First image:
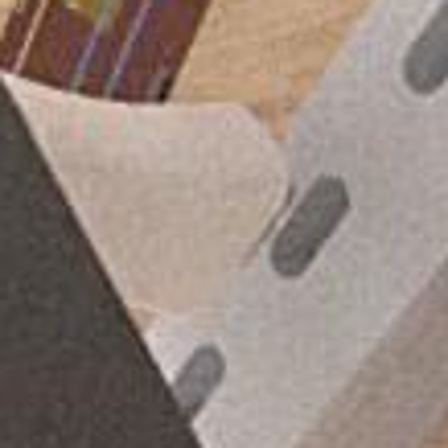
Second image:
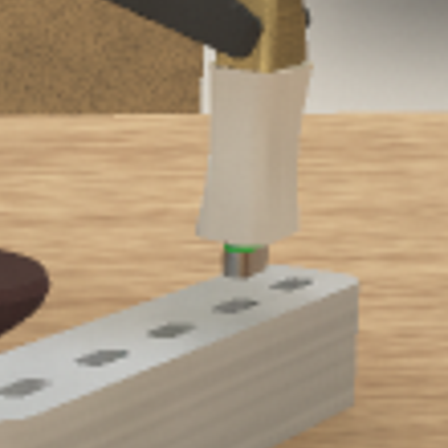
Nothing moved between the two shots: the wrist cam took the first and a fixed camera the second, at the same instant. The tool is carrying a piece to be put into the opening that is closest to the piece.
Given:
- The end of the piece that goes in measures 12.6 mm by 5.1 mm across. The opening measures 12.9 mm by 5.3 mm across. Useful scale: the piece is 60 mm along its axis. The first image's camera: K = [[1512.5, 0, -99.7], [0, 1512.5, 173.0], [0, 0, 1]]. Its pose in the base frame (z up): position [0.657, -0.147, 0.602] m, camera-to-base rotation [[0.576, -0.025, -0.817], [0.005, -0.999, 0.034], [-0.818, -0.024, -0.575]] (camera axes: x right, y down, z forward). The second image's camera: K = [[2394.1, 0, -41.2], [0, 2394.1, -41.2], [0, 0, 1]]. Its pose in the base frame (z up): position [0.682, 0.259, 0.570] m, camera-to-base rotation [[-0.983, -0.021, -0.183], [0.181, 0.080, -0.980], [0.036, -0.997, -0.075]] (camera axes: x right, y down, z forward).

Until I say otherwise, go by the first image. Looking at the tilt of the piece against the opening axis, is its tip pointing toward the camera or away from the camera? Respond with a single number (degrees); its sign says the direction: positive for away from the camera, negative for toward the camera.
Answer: -1.2

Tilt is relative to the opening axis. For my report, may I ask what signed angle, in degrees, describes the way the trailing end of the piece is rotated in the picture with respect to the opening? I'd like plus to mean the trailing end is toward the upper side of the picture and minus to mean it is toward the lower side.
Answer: +3.2°

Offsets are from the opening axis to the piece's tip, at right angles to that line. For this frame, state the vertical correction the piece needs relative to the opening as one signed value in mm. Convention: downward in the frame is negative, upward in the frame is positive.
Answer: -1 mm

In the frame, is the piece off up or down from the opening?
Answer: up
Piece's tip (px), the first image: [257, 216]
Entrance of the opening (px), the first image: [308, 227]
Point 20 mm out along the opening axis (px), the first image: [170, 227]
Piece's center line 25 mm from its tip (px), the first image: [69, 199]
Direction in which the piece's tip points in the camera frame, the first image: [0.83, 0.08, 0.56]
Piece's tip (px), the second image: [244, 271]
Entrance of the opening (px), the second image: [235, 306]
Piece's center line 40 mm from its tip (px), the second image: [262, 50]
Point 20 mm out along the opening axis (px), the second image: [240, 195]
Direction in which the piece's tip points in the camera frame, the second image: [-0.07, 0.99, 0.13]
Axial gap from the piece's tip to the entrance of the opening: 0.006 m
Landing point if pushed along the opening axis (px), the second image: [242, 307]
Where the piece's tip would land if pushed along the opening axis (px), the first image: [300, 216]
